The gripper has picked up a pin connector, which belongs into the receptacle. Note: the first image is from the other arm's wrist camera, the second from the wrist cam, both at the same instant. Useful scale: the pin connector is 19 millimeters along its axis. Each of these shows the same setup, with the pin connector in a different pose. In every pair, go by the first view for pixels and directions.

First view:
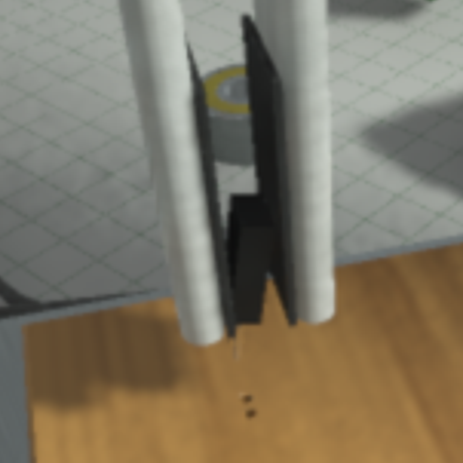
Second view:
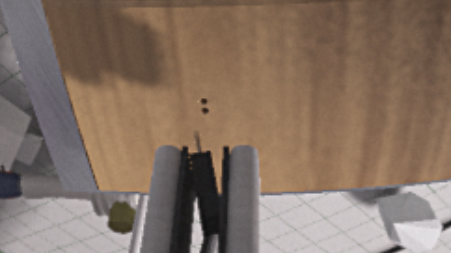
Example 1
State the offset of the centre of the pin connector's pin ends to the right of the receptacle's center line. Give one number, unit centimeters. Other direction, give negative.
-0.07
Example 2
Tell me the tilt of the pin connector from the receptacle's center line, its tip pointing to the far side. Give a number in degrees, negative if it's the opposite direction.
-1
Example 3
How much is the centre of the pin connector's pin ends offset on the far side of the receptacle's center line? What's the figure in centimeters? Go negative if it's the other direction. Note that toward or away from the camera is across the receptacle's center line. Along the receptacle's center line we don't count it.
0.08

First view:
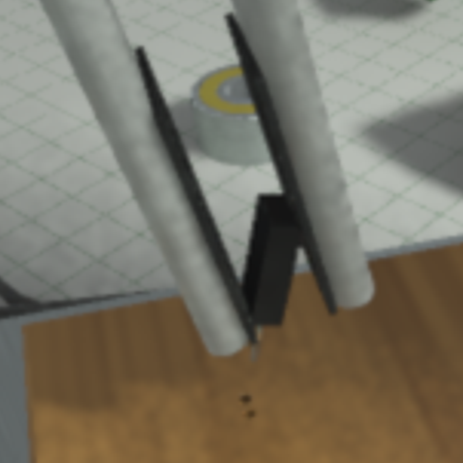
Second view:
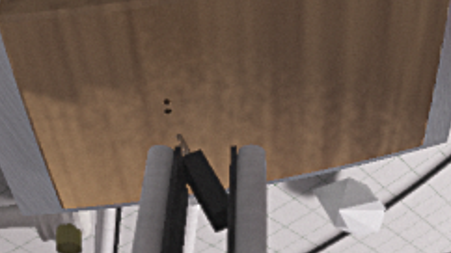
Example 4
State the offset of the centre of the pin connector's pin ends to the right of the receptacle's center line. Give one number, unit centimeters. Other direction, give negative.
0.12
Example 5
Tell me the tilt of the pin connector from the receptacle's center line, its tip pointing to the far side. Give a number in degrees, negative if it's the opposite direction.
-3

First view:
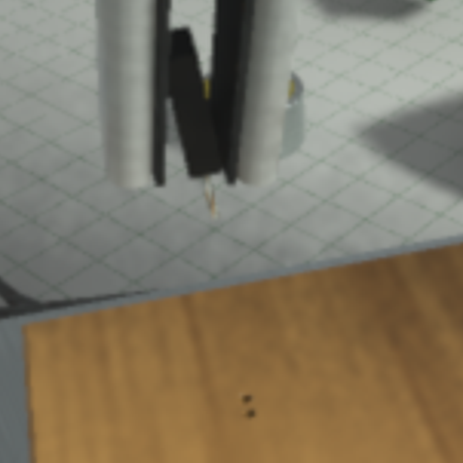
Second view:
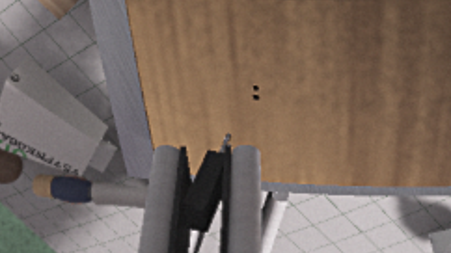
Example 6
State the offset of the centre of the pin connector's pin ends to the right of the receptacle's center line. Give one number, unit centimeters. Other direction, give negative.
-0.11
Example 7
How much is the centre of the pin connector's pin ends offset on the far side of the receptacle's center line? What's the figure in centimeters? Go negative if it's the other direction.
0.73

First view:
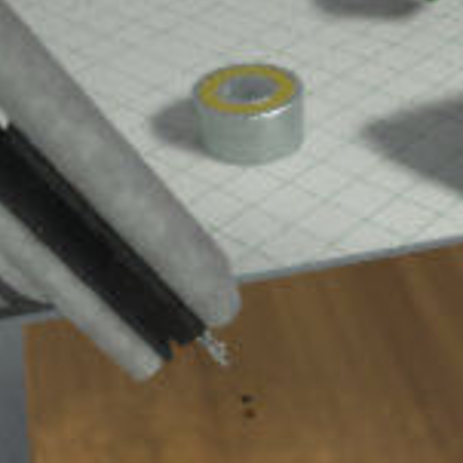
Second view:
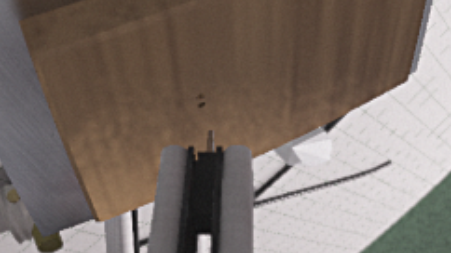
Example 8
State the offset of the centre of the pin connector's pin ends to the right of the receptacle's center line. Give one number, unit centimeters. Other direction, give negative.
-0.21
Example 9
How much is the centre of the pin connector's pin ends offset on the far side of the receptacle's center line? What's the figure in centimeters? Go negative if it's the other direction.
0.00
